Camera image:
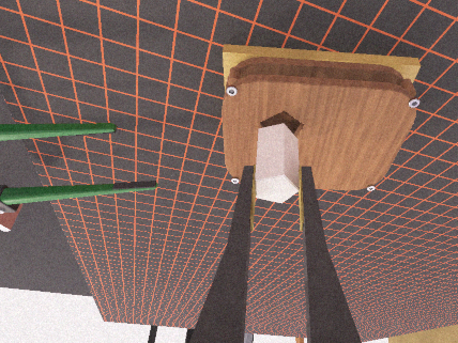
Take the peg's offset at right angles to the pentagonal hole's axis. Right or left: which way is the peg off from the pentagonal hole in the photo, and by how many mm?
Left, 2.8 mm
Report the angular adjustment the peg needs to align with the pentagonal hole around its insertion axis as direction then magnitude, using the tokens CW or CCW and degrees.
CCW 15.2
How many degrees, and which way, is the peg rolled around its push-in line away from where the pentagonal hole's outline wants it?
15.2° clockwise.
